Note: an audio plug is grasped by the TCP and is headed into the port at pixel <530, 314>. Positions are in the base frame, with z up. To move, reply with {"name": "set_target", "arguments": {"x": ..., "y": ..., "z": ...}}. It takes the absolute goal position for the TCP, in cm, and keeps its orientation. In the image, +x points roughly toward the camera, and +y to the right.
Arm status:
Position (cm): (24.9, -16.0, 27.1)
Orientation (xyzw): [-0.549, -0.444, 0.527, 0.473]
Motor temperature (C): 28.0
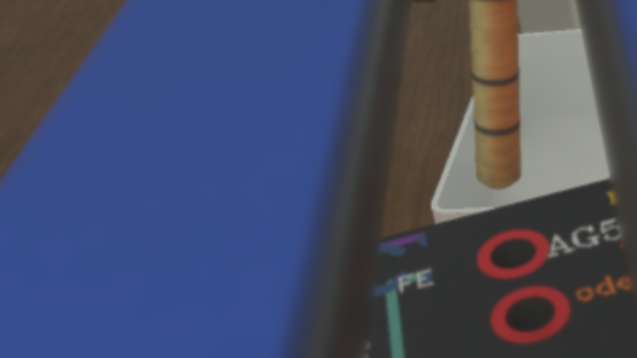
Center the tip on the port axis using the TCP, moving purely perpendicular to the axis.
{"name": "set_target", "arguments": {"x": 26.0, "y": -15.9, "z": 27.1}}
